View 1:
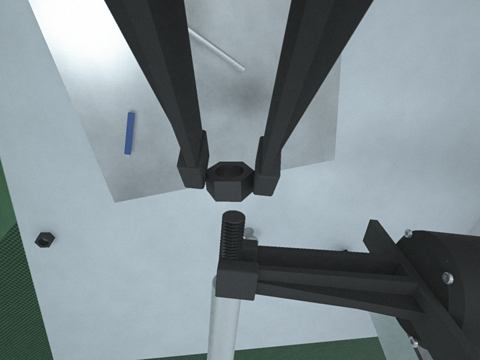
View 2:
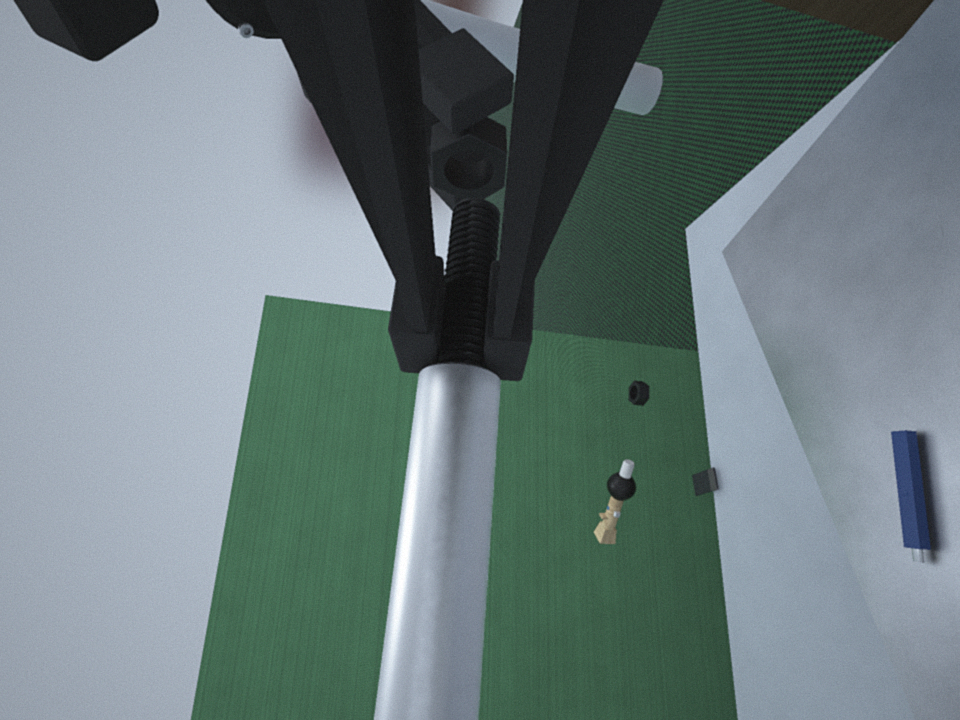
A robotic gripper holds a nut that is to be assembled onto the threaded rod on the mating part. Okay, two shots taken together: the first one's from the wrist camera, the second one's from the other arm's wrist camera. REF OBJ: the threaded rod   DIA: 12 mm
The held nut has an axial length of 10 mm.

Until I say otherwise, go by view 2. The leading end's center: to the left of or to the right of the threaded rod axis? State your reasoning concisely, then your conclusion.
Leading end at (468, 170), threaded rod at (476, 212)
Gap along the axis ≈ 15.2 mm
Pushed straight on, it lands at (463, 218)
Its miss has a component of 12.0 px left
Scale that way ≈ 4.09 px/mm
Offset = 12.0 / 4.09 = 2.9 mm
Final answer: left
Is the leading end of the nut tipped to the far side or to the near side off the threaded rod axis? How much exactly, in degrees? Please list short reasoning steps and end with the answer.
Leading end at (468, 170)
10 mm back along its center line: (468, 144)
If it were straight, that would be at (472, 141)
The difference has a component of 3.3 px to the far side
At about 2.84 px/mm, that's 3.3 / 2.84 = 1.2 mm
Its back end leans asin(1.2 / 10) = 7° that way, so its leading end points to the near side
Final answer: 7 degrees to the near side
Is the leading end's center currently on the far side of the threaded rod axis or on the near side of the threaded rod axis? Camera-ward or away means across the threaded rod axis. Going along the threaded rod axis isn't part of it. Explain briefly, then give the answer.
View 2: leading end at (468, 170), threaded rod at (476, 212)
View 1: leading end at (230, 190), threaded rod at (233, 215)
Let g be the gap along the axis, d the offset away from view 2's camera, and s the offset to the right in view 2
s ≈ -2.9 mm
In view 2 it looks 10.2 mm out along the axis: 0.79 g - 0.62 d - 0.01 s = 10.2
In view 1 it looks -2.7 mm across the axis (right is positive): -1.0 d - 0.05 s = -2.7
Solving: g = 15.1 mm, d = 2.8 mm
Final answer: far side
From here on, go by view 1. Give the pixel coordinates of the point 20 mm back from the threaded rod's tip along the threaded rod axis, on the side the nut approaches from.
(237, 178)
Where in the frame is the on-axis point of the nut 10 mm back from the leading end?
(229, 171)
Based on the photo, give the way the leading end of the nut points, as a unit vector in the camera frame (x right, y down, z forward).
[0.02, 0.88, 0.48]
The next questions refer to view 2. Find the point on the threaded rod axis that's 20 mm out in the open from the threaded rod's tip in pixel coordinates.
(482, 149)
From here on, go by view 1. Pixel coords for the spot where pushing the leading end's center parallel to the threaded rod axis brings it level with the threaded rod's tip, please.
(228, 218)
